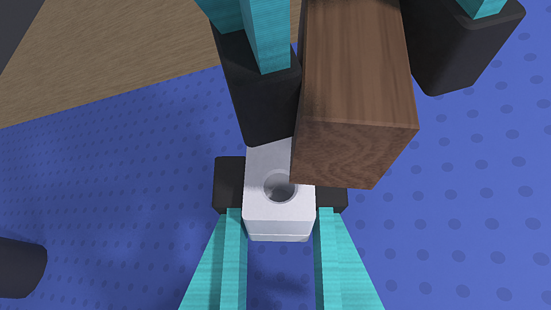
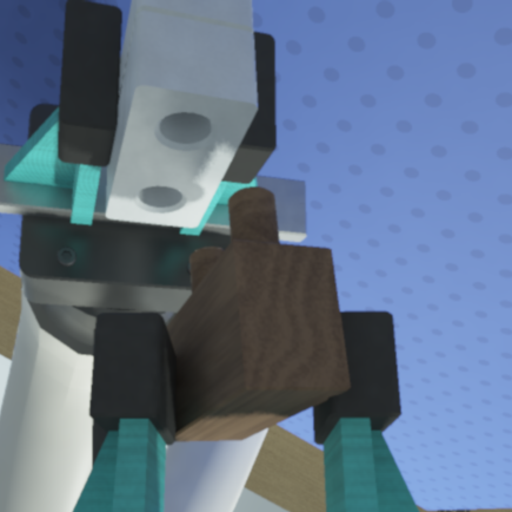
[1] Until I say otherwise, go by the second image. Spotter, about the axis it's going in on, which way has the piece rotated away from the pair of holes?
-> Clockwise
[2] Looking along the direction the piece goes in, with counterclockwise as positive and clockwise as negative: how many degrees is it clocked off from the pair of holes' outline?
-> -3°
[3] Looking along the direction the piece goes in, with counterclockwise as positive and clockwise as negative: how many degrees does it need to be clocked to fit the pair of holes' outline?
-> 3°
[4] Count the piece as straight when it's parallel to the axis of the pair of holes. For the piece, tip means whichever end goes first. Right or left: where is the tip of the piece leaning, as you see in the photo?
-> left
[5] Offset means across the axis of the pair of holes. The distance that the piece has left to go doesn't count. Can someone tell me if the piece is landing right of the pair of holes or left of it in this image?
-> It's landing right of it.
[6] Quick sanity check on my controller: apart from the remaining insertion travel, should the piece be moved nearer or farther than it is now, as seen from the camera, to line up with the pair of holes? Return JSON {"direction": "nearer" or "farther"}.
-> {"direction": "nearer"}
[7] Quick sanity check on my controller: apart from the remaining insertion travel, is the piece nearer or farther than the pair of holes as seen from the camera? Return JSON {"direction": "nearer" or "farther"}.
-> {"direction": "farther"}
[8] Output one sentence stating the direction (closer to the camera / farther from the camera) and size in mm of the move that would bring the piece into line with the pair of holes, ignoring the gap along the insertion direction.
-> Move it 3 mm closer to the camera.
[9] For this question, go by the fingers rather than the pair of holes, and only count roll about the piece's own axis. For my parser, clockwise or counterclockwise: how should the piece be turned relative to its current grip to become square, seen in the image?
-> counterclockwise
